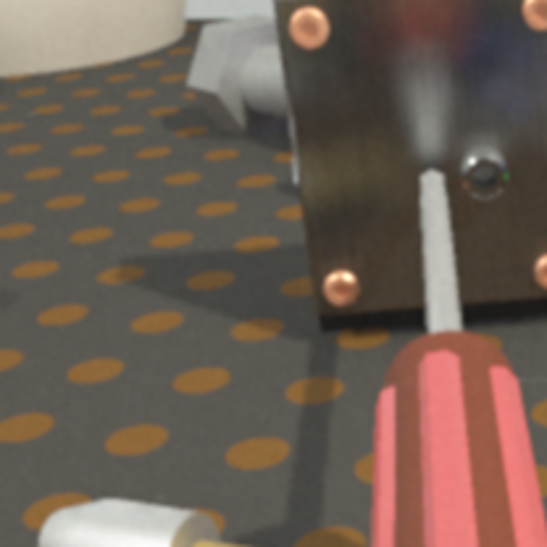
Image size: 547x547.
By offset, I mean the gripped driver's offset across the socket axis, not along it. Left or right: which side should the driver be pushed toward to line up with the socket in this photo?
right
